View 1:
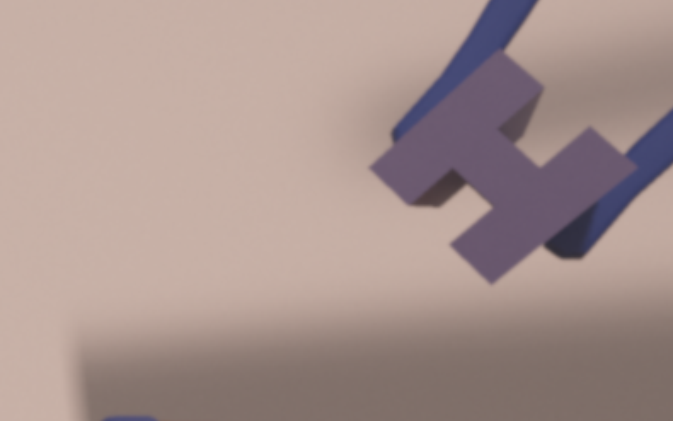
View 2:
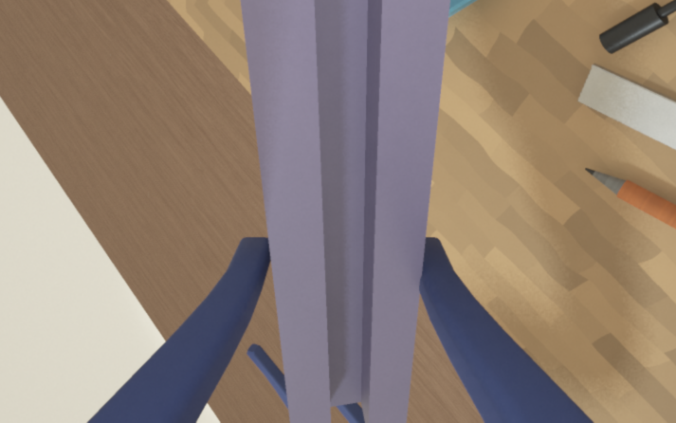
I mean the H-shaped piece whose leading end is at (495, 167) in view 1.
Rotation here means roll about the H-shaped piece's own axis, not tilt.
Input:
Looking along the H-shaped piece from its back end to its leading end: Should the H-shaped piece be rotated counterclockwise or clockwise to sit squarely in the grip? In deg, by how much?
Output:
9° clockwise
